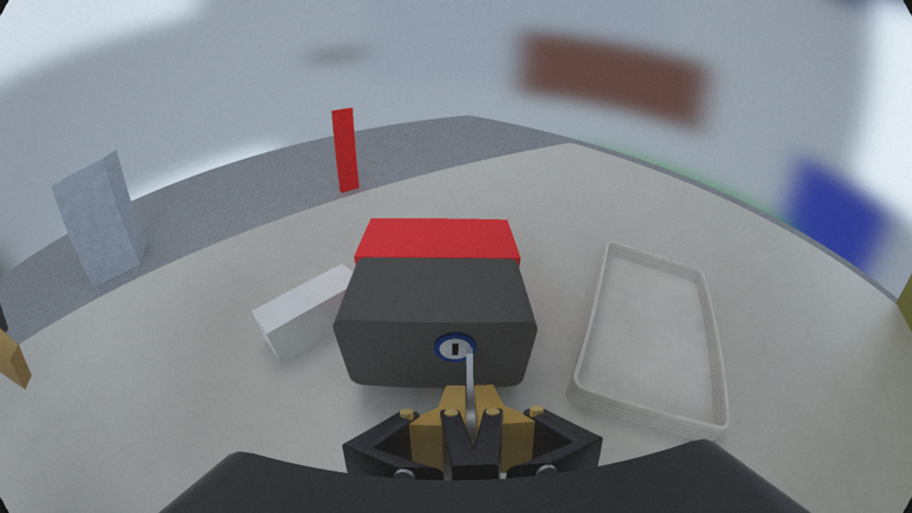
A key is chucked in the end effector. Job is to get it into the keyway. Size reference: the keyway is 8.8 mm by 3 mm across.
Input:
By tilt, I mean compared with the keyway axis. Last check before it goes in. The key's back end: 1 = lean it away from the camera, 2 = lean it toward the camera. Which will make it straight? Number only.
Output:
2

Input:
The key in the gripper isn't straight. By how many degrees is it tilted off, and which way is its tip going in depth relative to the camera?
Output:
34°, tip toward the camera

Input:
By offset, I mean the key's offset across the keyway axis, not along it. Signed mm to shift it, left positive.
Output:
6.4 mm

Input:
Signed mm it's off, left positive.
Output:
-6.4 mm

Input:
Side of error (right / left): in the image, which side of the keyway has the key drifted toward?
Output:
Right

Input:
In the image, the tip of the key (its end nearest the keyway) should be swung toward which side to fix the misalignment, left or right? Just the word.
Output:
left

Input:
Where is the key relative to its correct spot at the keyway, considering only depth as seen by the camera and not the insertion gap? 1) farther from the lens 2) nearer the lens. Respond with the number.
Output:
2

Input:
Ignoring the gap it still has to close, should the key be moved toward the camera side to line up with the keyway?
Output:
No

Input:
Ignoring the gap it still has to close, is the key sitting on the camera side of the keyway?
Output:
Yes
